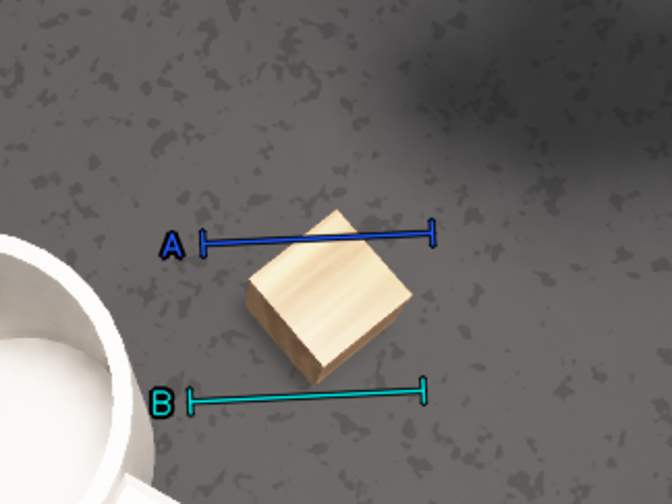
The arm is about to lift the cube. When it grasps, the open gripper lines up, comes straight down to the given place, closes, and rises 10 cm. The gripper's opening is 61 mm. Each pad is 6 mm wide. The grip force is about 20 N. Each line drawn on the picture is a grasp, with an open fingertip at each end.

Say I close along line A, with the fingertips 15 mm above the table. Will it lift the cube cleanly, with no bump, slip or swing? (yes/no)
no
